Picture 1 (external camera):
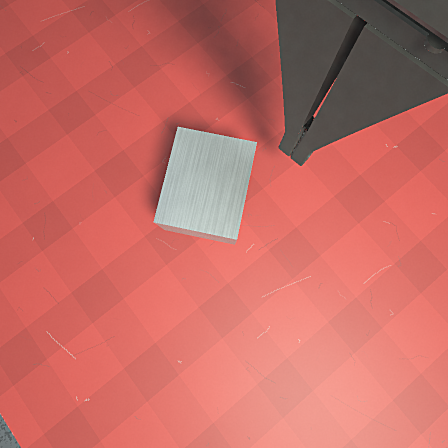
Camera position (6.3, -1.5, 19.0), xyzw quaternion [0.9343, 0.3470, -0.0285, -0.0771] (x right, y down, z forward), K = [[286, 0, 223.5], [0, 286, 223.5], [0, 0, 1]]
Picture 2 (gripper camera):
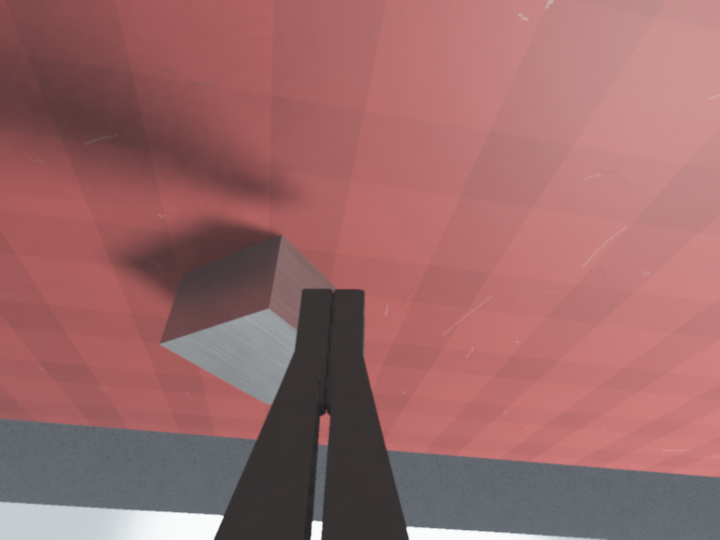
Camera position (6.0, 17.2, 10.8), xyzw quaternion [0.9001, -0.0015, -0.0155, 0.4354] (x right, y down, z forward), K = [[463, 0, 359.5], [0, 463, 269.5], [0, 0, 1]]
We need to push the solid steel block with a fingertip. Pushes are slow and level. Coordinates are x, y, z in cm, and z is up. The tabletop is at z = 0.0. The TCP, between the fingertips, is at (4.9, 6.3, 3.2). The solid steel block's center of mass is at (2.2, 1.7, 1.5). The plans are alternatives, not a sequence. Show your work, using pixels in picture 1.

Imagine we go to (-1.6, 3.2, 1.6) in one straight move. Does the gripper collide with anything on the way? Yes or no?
Path of the gripper's tip: (293, 152) to (179, 135)
Height above the table: 3.2 cm to 1.6 cm
After 1.3 cm, a finger hits the solid steel block at (256, 142).
Answer: Yes

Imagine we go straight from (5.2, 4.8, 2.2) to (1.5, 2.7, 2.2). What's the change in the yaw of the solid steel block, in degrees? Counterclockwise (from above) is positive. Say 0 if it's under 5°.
Center of mass: (207, 188)
Path: (277, 180) to (208, 166)
Looking along the push, its line passes 1.2 cm right of the center of mass.
Pushing on the right turns it counterclockwise.
Answer: 37

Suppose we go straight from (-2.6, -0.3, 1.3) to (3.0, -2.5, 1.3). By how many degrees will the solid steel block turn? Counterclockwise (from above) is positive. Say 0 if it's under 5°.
Center of mass: (207, 188)
Path: (133, 165) to (172, 247)
Looking along the push, its line passes 3.6 cm right of the center of mass.
Pushing on the right turns it counterclockwise.
Answer: 21

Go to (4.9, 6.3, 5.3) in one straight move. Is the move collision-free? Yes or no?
Path of the gripper's tip: (293, 152) to (303, 135)
Height above the table: 3.2 cm to 5.3 cm
Nothing is in the way.
Answer: Yes

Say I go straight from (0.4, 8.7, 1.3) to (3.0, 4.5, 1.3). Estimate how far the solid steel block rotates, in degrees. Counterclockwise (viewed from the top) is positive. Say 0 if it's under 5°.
Center of mass: (207, 188)
Path: (256, 97) to (246, 165)
Looking along the push, its line passes 2.2 cm left of the center of mass.
Pushing on the left turns it clockwise.
Answer: -16

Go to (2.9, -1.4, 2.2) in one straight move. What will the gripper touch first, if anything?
Path of the gripper's tip: (293, 152) to (181, 231)
Height above the table: 3.2 cm to 2.2 cm
After 1.9 cm, a finger hits the solid steel block at (251, 165).
Answer: The solid steel block

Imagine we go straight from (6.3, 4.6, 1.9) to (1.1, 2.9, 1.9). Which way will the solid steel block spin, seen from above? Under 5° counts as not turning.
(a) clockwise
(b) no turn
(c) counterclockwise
Center of mass: (207, 188)
Path: (289, 195) to (207, 163)
Looking along the push, its line passes 1.4 cm right of the center of mass.
Pushing on the right turns it counterclockwise.
Answer: c
